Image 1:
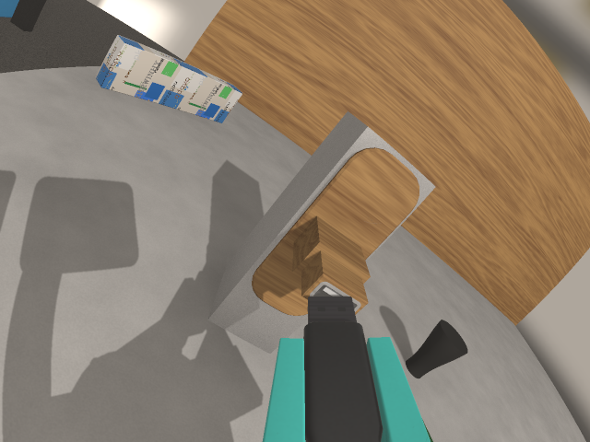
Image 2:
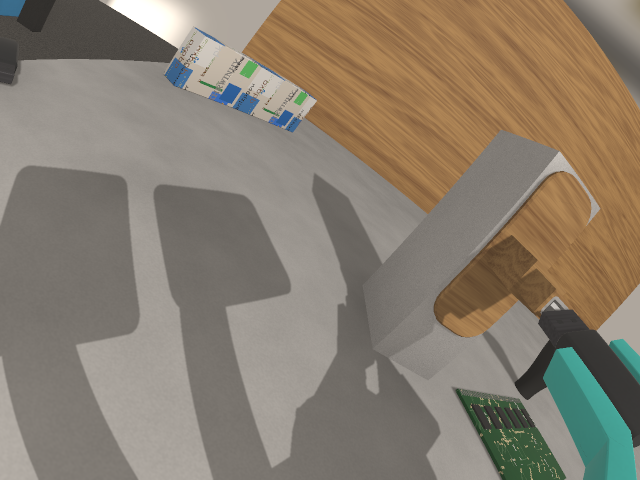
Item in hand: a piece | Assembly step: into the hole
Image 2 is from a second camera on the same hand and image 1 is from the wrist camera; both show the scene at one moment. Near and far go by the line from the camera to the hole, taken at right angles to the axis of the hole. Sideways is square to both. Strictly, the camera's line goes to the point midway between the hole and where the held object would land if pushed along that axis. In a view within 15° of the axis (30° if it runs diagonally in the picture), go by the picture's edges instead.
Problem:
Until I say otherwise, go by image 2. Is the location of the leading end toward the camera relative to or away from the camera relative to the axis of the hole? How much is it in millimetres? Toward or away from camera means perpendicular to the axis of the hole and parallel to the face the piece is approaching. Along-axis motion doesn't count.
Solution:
toward, 1.6 mm
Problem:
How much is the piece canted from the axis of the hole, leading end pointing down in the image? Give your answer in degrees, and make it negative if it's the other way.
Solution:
0
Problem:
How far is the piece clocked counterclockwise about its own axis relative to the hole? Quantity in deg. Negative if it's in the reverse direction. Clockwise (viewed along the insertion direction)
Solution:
36
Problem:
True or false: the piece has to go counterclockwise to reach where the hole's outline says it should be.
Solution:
False.
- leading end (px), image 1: (329, 302)
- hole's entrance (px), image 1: (335, 300)
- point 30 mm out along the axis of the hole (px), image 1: (346, 386)
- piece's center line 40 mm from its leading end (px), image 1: (342, 430)
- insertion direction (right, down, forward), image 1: [0.02, -0.42, 0.91]
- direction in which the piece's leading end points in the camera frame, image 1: [0.02, -0.42, 0.91]
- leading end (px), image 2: (555, 316)
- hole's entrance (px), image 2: (558, 314)
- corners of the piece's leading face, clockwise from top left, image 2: (542, 311), (572, 308), (567, 320), (537, 323)
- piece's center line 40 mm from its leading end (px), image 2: (627, 415)
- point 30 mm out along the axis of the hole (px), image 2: (610, 382)
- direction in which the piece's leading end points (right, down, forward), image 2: [0.02, -0.42, 0.91]
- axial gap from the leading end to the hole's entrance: 1.1 mm
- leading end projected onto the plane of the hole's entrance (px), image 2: (553, 314)
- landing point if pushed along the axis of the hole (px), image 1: (329, 299)
